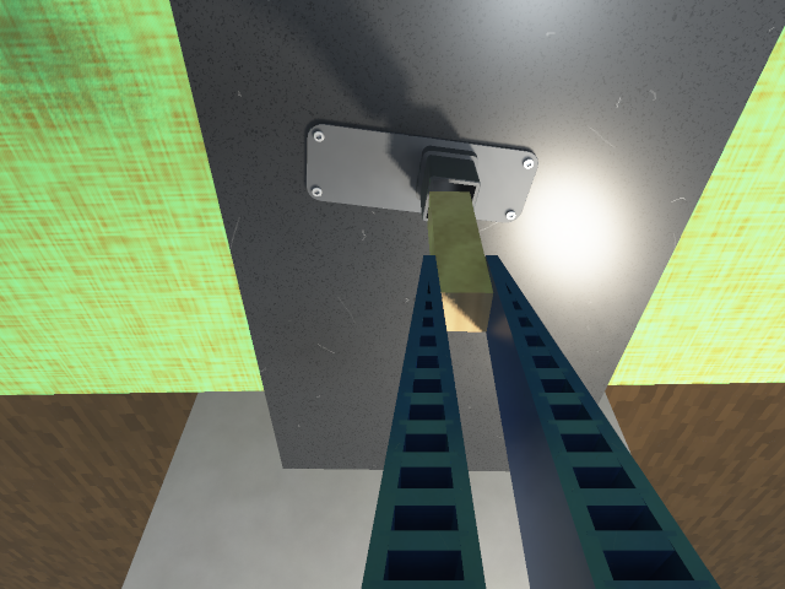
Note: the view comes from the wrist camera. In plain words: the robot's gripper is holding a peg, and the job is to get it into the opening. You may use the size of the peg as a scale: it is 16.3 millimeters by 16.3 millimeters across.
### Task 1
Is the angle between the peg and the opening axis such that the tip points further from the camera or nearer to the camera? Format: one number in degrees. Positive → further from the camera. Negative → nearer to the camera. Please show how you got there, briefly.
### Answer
Tip at (447, 209)
50 mm back along its center line: (459, 284)
If it were straight, that would be at (460, 285)
The difference has a component of 1.1 px nearer to the camera
At about 2.29 px/mm, that's 1.1 / 2.29 = 0.5 mm
Its rear end leans asin(0.5 / 50) = 1° that way, so its tip points further from the camera
Answer: +1

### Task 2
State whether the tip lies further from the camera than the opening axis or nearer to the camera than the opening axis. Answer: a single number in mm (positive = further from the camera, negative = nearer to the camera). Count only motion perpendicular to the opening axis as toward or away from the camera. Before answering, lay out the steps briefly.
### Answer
Tip at (447, 209), opening at (450, 202)
Gap along the axis ≈ 11.8 mm
Pushed straight in, it lands at (445, 195)
Its miss has a component of 7.8 px nearer to the camera
Scale that way ≈ 2.02 px/mm
Offset = 7.8 / 2.02 = 3.9 mm
Answer: -3.9

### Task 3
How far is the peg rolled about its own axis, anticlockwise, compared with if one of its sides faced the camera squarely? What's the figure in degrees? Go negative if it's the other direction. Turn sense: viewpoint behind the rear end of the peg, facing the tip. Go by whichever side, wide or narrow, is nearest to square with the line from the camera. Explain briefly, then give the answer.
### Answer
Across its tip, its midline runs from (428, 209) to (467, 209)
Square to the camera, that would run from (428, 212) to (467, 205)
So it's rolled about 12° clockwise
Answer: -12

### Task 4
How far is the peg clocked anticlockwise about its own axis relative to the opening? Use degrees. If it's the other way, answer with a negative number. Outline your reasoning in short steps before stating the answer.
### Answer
Across its tip, its midline runs from (428, 209) to (467, 209)
Matched to the opening, that would run from (428, 206) to (467, 211)
So it's rolled about 8° anticlockwise
Answer: +8

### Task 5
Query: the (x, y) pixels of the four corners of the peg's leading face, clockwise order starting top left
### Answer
(429, 191), (469, 191), (465, 226), (427, 226)

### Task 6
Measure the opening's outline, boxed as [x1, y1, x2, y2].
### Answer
[426, 180, 476, 222]

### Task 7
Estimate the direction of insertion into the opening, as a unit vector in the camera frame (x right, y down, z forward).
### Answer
[0.00, -0.65, 0.76]

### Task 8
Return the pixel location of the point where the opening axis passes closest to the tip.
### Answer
(453, 216)
